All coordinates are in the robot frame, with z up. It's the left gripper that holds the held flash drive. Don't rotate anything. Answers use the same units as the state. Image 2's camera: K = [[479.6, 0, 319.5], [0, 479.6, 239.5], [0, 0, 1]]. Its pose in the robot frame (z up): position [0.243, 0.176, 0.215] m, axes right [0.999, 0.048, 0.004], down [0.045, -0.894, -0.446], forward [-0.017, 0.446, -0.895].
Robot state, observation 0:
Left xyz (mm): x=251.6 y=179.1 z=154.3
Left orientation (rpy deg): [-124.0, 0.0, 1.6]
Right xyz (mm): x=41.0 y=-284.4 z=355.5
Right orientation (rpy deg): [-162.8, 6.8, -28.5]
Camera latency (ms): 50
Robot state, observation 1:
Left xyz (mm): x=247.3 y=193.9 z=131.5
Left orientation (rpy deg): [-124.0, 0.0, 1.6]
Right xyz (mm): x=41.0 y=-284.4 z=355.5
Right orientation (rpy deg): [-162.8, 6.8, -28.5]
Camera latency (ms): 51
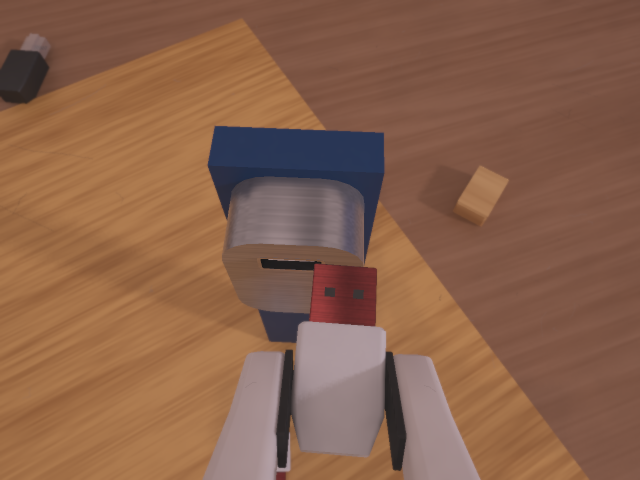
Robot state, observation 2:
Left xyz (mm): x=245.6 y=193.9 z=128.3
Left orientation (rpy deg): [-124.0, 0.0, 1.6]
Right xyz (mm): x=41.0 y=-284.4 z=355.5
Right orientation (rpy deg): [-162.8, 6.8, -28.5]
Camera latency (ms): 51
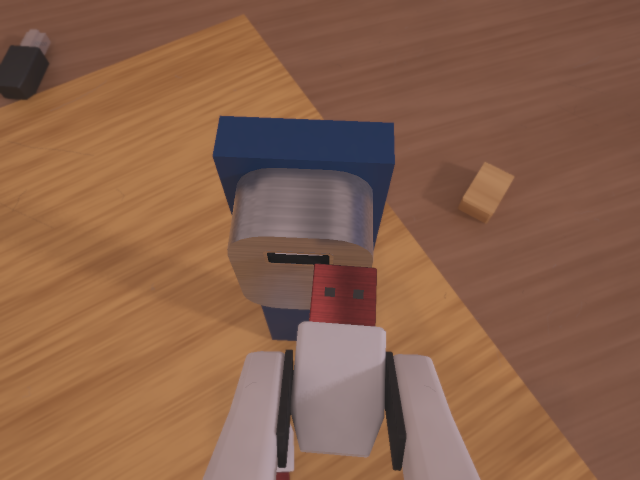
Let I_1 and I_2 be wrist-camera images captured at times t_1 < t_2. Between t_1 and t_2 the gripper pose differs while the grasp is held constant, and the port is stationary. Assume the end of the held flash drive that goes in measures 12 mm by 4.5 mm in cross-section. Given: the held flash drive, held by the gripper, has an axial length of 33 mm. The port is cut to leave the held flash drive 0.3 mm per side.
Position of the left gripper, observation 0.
x=251.6 y=179.1 z=154.3
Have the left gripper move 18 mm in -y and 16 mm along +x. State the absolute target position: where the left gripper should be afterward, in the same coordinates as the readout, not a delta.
x=261.6 y=175.9 z=128.3
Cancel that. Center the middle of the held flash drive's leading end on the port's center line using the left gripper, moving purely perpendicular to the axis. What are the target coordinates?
x=236.2 y=193.9 z=125.1
